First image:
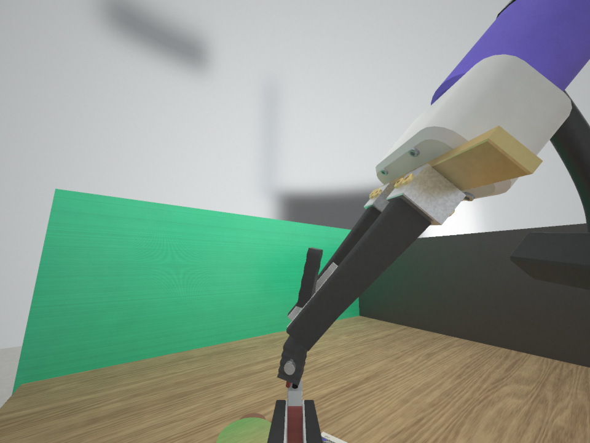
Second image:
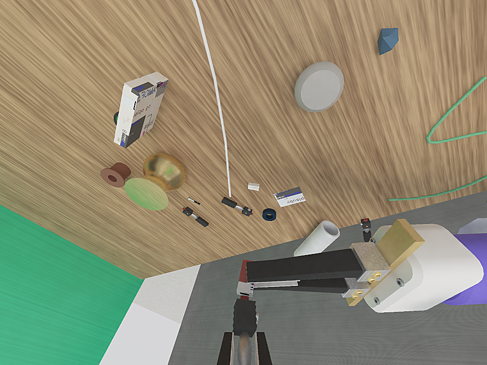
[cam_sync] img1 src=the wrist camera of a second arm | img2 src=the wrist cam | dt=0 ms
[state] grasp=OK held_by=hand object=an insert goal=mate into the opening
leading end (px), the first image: x=288, y=384
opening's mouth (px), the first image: x=295, y=385
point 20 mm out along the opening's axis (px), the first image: x=295, y=342
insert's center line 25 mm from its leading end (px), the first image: x=298, y=335
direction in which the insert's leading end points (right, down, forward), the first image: [-0.20, 0.98, -0.05]
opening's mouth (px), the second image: x=244, y=294
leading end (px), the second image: x=244, y=296
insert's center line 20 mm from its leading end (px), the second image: x=244, y=328
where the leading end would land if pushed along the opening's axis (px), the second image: x=244, y=295
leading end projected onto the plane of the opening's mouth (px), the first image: x=288, y=385

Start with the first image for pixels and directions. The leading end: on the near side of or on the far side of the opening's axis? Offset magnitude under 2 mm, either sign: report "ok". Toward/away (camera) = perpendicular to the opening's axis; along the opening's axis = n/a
ok

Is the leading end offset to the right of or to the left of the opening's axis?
left

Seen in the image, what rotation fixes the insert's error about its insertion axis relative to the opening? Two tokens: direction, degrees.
anticlockwise 12.8

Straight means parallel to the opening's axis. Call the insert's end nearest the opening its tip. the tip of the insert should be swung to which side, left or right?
right

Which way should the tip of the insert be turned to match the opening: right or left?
Right

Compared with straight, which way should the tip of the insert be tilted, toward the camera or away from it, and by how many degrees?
Toward the camera, 10.7°

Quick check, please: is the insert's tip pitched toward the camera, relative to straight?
No

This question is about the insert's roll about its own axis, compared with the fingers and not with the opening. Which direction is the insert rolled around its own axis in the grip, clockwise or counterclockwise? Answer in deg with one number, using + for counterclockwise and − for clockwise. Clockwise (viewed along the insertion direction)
-13.9
